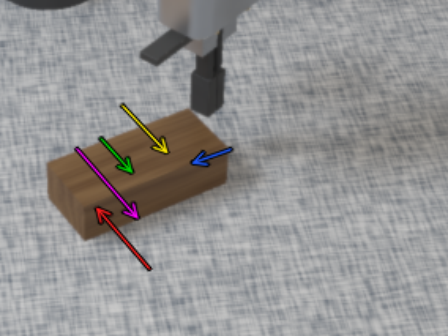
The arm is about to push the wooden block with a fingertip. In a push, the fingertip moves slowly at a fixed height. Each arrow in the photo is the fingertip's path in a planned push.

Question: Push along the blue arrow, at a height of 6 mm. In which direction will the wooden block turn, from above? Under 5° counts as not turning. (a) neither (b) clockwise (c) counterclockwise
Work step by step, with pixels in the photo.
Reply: The push goes from (230, 149) to (193, 162).
In the photo, it goes mostly left.
The center of mass is at (137, 173). Projected to the push's height, it's at (137, 183).
The push's line passes through the center of mass.
Pushing left, through the center of mass, slides it with almost no turn.
Answer: a
